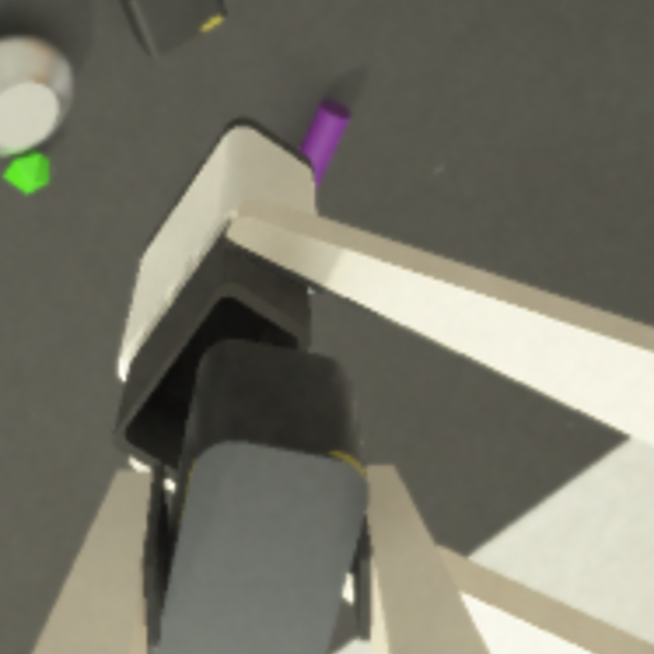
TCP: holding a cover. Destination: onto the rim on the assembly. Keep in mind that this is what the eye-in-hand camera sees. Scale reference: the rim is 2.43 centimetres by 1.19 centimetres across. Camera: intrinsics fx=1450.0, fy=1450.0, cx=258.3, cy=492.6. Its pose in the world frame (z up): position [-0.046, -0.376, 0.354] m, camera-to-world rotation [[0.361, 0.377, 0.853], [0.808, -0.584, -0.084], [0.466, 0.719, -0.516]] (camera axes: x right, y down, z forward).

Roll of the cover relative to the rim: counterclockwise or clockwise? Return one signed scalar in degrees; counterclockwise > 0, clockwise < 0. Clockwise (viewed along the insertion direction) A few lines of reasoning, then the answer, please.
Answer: Across its leading end, its midline runs from (180, 454) to (327, 481)
Matched to the rim, that would run from (191, 430) to (315, 504)
So it's rolled about 22° counterclockwise
Answer: +22

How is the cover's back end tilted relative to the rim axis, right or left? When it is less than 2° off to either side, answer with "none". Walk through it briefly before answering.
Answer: Leading end at (254, 468)
20 mm back along its center line: (256, 565)
If it were straight, that would be at (250, 571)
The difference has a component of 4.8 px right
At about 10.75 px/mm, that's 4.8 / 10.75 = 0.4 mm
Its back end leans asin(0.4 / 20) = 1° that way, so its leading end points left
Answer: none

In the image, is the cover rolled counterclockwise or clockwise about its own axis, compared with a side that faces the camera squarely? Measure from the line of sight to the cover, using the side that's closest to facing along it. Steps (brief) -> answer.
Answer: Across its leading end, its midline runs from (180, 454) to (327, 481)
Square to the camera, that would run from (179, 469) to (329, 466)
So it's rolled about 13° clockwise
Answer: Clockwise

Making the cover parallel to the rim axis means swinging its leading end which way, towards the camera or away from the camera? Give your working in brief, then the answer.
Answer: If it were straight, the cover would be seen about 29° from end-on
It's seen about 27° from end-on
Its back end leans 29 - 27 = 2° towards the camera, so its leading end points away from the camera
Answer: Towards

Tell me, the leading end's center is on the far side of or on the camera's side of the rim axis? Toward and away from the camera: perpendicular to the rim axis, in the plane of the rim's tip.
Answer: Far side

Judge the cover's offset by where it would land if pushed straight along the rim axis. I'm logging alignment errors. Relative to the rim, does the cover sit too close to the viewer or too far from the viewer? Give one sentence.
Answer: It sits too far from the viewer.

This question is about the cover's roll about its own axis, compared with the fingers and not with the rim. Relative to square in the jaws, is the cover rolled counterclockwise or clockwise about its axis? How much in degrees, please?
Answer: 13° clockwise

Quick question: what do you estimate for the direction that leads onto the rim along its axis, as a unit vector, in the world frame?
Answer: [0.56, 0.23, -0.80]

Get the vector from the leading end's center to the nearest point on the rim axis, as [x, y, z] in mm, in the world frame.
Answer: [-4.6, -2.0, -3.8]
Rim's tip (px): (210, 390)
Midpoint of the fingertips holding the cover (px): (256, 499)
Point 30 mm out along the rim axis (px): (196, 532)
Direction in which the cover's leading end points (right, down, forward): [-0.01, -0.47, 0.88]
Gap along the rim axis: 10.9 mm
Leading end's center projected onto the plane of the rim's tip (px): (255, 420)
